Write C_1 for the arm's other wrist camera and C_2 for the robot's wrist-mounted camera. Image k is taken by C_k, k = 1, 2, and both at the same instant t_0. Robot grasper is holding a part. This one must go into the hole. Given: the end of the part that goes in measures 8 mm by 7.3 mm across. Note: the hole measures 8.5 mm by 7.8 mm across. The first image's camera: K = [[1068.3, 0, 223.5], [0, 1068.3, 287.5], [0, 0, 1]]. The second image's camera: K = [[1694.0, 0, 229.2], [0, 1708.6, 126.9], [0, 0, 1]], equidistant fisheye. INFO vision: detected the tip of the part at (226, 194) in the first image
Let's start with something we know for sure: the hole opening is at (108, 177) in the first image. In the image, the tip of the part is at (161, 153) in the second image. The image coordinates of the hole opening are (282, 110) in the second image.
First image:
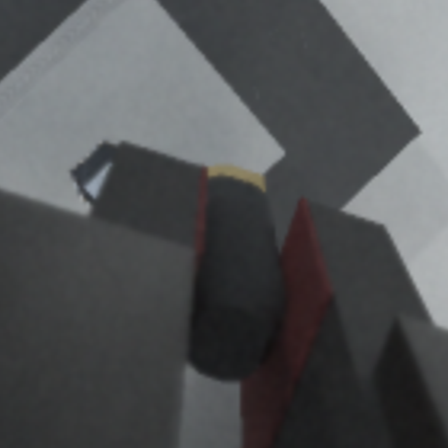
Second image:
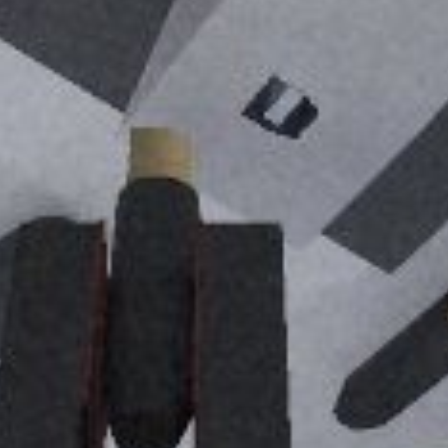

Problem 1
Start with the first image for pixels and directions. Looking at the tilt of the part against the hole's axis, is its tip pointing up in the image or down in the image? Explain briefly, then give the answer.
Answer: Tip at (226, 194)
30 mm back along its center line: (226, 269)
If it were straight, that would be at (306, 248)
The difference has a component of 18.2 px down in the image
At about 9.48 px/mm, that's 18.2 / 9.48 = 1.9 mm
Its tail end leans asin(1.9 / 30) = 4° that way, so its tip points up in the image
Final answer: up

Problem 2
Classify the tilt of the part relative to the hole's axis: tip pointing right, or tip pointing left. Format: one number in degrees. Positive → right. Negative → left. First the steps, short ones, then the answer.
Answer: Tip at (226, 194)
30 mm back along its center line: (226, 269)
If it were straight, that would be at (306, 248)
The difference has a component of 76.6 px left
At about 9.33 px/mm, that's 76.6 / 9.33 = 8.2 mm
Its tail end leans asin(8.2 / 30) = 16° that way, so its tip points right
Final answer: 16

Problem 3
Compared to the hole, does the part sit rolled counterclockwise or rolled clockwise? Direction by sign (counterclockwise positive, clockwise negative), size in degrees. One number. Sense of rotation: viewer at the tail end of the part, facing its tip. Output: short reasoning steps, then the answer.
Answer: Across its tip, its midline runs from (198, 186) to (252, 203)
Matched to the hole, that would run from (207, 173) to (244, 215)
So it's rolled about 31° counterclockwise
Final answer: 31

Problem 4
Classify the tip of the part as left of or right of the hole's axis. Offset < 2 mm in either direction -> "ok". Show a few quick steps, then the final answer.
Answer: Tip at (226, 194), hole at (108, 177)
Gap along the axis ≈ 8.1 mm
Pushed straight in, it lands at (209, 183)
Its miss has a component of 100.6 px right
Scale that way ≈ 7.33 px/mm
Offset = 100.6 / 7.33 = 13.7 mm
Final answer: right

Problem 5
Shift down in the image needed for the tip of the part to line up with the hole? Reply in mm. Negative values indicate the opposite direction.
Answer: -1.5
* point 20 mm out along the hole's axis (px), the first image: (139, 206)
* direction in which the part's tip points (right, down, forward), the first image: [0.00, -0.33, 0.94]
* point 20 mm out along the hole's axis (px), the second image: (245, 222)
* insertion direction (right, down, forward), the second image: [0.24, -0.65, 0.72]
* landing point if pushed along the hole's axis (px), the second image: (178, 110)
